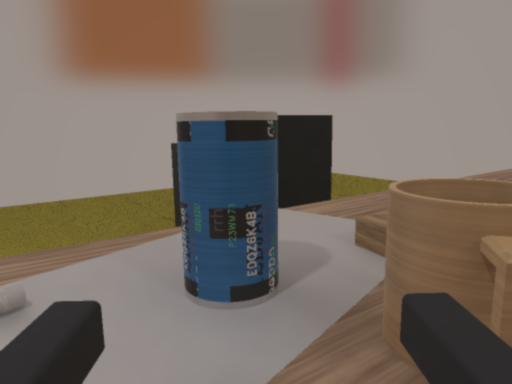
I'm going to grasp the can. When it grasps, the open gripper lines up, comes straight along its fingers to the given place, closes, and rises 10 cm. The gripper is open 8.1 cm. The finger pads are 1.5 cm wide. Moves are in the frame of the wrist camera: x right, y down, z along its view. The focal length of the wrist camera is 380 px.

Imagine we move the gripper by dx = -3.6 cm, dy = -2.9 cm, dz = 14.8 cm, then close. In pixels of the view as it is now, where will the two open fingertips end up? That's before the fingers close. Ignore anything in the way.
(139, 203) and (261, 201)

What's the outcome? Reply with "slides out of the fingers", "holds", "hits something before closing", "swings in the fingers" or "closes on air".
hits something before closing
